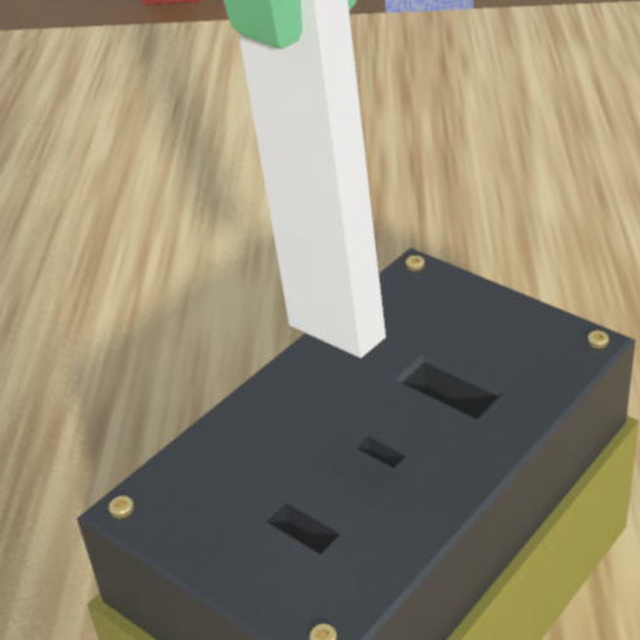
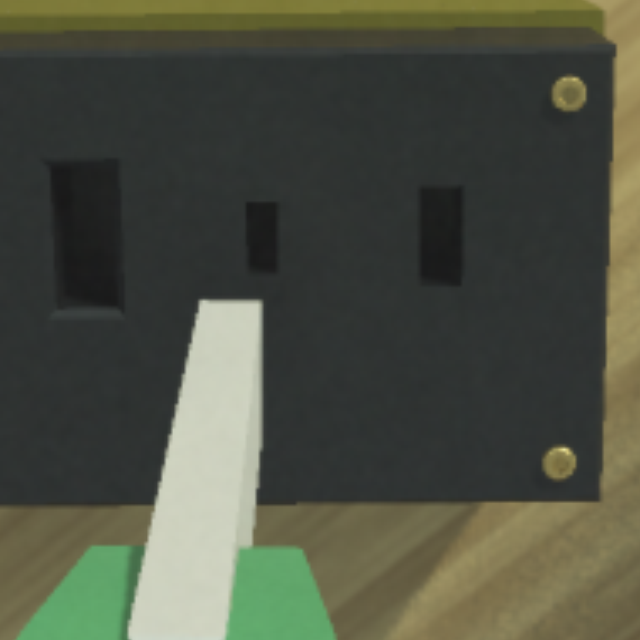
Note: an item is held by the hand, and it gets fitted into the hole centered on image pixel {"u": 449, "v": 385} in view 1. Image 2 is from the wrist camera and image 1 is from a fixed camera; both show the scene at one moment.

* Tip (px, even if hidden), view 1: (337, 334)
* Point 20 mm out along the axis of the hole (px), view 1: (447, 303)
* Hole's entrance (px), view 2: (83, 239)
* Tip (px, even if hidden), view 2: (231, 371)
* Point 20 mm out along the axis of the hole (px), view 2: (59, 277)
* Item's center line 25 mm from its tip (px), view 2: (219, 454)
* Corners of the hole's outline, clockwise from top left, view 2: (48, 167), (111, 167), (117, 310), (55, 311)
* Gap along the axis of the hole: 20.4 mm
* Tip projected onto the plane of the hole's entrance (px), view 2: (239, 325)
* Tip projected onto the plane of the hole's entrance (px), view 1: (345, 419)
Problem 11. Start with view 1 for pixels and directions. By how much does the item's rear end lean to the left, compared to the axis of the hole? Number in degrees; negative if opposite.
+2
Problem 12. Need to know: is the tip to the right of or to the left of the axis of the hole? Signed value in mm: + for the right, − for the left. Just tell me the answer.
-19.7
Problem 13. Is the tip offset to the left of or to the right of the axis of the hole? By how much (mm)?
19.7 mm left
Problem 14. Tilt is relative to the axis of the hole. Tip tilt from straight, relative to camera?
2° toward the camera.
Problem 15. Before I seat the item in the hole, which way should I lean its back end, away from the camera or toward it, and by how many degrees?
Toward the camera, by 2 degrees.
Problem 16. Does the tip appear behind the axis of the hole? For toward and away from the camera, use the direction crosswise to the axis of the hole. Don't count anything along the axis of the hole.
No
